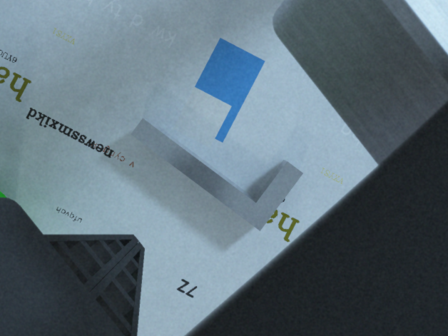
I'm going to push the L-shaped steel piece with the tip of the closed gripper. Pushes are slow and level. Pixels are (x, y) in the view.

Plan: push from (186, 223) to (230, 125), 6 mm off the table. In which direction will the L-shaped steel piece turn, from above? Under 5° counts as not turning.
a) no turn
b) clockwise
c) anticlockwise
b
